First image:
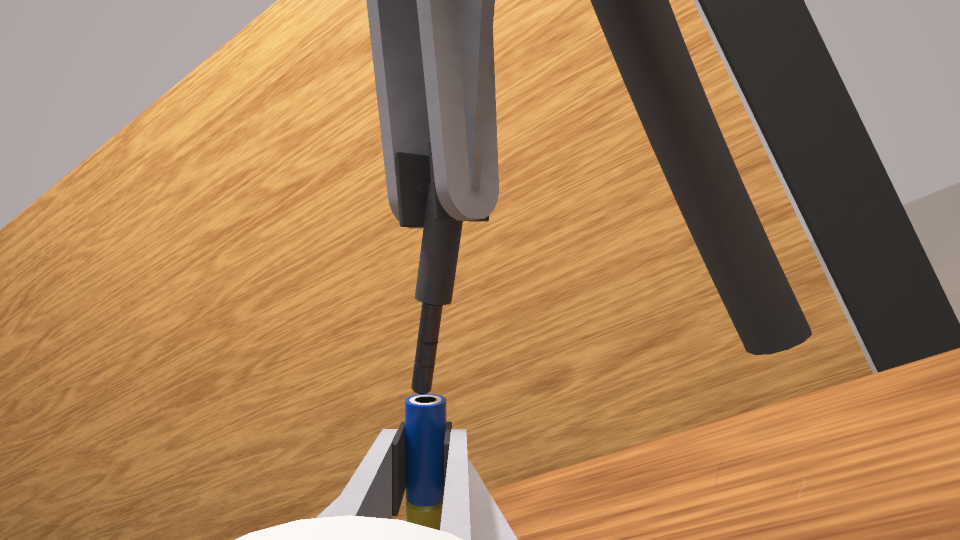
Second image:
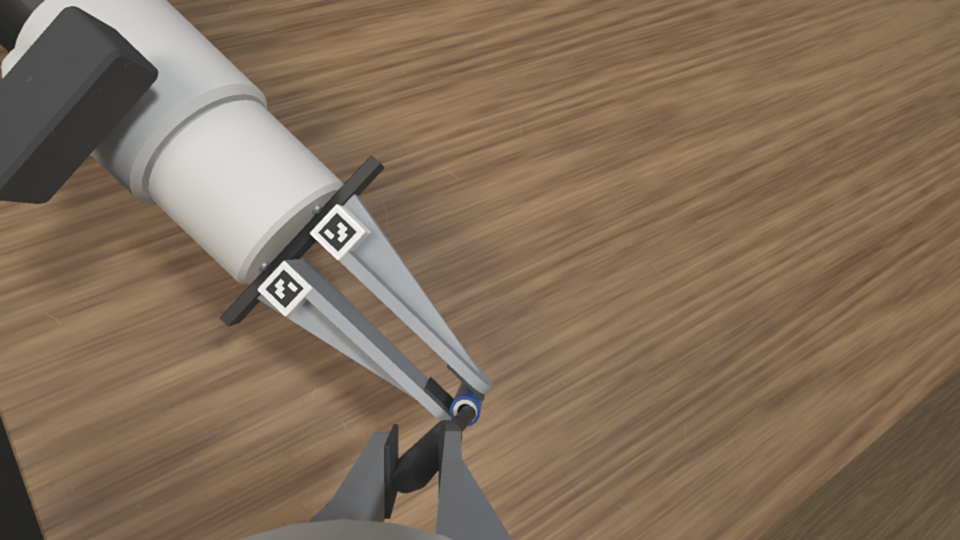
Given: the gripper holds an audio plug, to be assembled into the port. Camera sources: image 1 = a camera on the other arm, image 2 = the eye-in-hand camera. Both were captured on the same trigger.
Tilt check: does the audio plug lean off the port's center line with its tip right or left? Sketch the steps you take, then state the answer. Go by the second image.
Tip at (469, 412)
50 mm back along its center line: (428, 454)
If it were straight, that would be at (457, 454)
The difference has a component of 27.6 px left
At about 3.1 px/mm, that's 27.6 / 3.1 = 8.9 mm
Its back end leans asin(8.9 / 50) = 10° that way, so its tip points right
Answer: right

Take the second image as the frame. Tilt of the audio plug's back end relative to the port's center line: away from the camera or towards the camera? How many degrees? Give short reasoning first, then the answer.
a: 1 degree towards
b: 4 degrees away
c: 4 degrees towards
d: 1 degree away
Tip at (469, 412)
50 mm back along its center line: (428, 454)
If it were straight, that would be at (457, 454)
The difference has a component of 10.1 px away from the camera
At about 3.07 px/mm, that's 10.1 / 3.07 = 3.3 mm
Its back end leans asin(3.3 / 50) = 4° that way, so its tip points towards the camera
Answer: b

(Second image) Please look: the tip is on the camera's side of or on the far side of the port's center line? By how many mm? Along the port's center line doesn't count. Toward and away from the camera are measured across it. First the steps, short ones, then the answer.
The second image: tip at (469, 412), port at (465, 411)
The first image: tip at (420, 391), port at (425, 399)
Let g be the gap along the axis, d the offset away from the second image's camera, and s the offset to the right in the second image
s ≈ 1.8 mm
In the second image it looks -0.2 mm out along the axis: 0.27 g + 0.96 d - 0.01 s = -0.2
In the first image it looks 2.6 mm out along the axis: 0.95 g + 0.12 d + 0.27 s = 2.6
Solving: g = 2.3 mm, d = -0.8 mm
Answer: camera's side, 0.8 mm

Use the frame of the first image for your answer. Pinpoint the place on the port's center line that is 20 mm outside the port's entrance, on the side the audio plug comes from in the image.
(425, 336)

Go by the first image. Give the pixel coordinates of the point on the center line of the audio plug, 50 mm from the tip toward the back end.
(441, 234)

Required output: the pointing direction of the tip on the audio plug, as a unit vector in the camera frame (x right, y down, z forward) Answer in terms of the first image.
[-0.14, 0.97, 0.19]

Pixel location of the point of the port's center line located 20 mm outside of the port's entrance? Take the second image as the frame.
(460, 425)

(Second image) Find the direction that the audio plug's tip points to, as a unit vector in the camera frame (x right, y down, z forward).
[0.27, -0.02, 0.96]

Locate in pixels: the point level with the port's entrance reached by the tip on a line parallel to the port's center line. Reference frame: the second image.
(469, 411)

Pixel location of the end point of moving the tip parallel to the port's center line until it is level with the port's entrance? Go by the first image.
(420, 398)

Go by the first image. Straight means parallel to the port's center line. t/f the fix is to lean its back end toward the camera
false

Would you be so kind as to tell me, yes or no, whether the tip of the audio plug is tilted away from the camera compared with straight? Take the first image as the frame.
Yes
